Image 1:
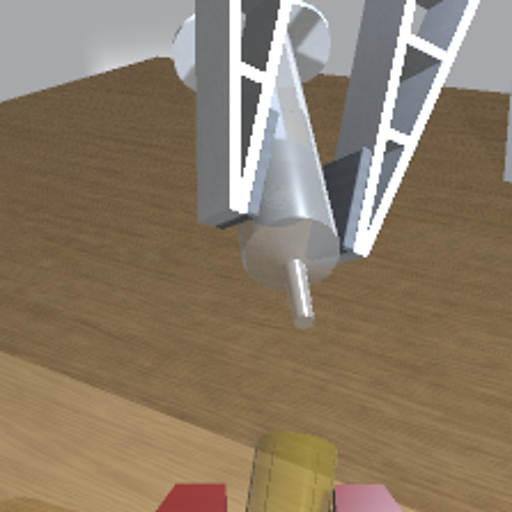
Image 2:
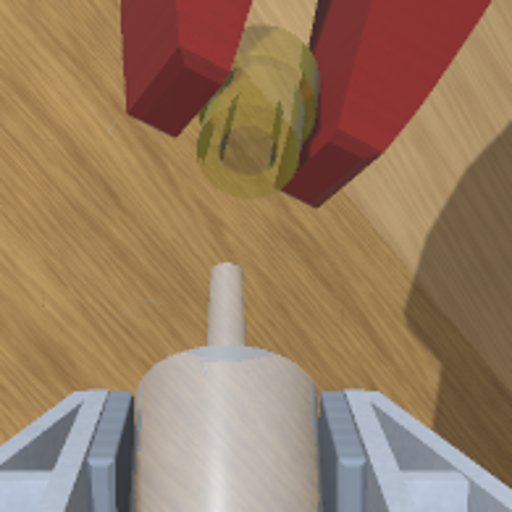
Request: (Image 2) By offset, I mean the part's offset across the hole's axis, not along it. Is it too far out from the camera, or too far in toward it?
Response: Too far out from the camera, 3 mm.
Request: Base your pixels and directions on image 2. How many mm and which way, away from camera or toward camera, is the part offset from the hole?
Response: 3 mm away from the camera.
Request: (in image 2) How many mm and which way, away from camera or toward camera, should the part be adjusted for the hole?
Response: 3 mm toward the camera.
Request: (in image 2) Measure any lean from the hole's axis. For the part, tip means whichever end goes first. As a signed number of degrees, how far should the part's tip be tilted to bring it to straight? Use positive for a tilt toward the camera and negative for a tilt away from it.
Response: -19°
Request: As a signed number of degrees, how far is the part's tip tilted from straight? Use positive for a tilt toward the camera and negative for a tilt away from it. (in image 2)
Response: +19°
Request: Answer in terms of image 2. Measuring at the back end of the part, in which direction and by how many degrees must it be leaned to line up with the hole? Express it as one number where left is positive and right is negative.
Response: +9°
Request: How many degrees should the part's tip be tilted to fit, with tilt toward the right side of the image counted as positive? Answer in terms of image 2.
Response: 9°
